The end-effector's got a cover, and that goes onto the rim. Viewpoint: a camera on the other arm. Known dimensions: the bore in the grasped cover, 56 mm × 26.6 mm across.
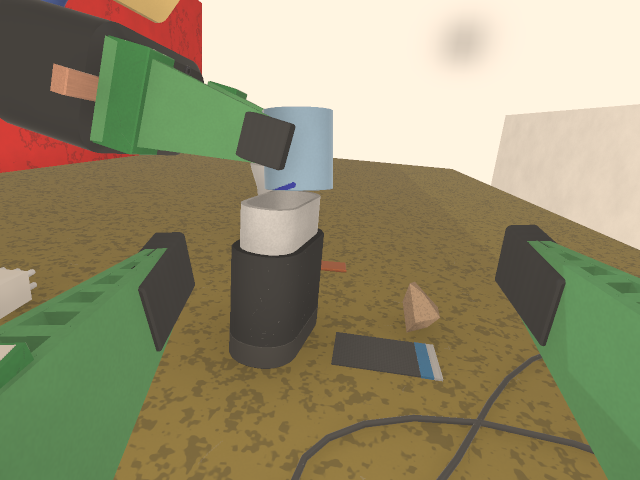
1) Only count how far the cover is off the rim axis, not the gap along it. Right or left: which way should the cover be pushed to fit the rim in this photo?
It should be pushed to the left.
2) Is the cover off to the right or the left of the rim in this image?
The right
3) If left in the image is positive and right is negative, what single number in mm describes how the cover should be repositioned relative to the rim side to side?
+5.6 mm
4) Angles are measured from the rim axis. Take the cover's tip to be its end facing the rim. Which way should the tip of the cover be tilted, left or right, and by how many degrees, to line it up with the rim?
Left, 5 degrees
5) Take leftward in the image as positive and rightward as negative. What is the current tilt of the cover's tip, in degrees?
-5°
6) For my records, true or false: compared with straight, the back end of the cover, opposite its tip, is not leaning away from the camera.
False
